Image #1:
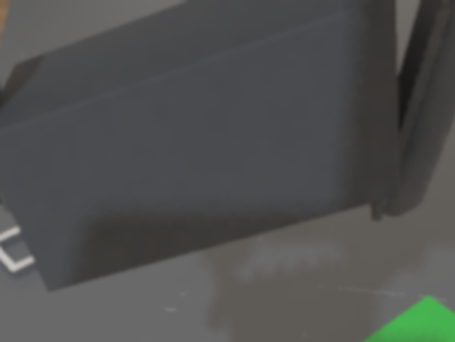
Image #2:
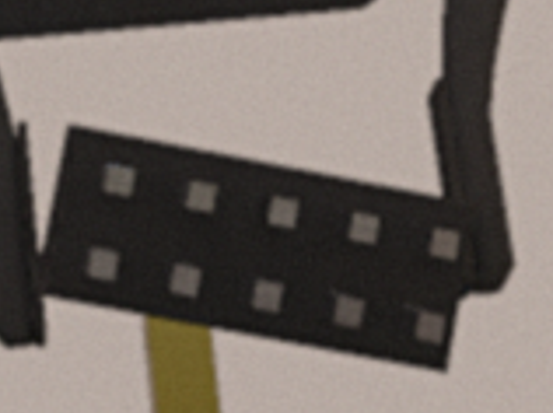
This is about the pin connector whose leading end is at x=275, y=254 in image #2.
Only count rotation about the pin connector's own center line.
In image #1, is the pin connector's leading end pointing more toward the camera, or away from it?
Away

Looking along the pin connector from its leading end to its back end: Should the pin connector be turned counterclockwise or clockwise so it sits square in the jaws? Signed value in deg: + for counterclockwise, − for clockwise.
+17
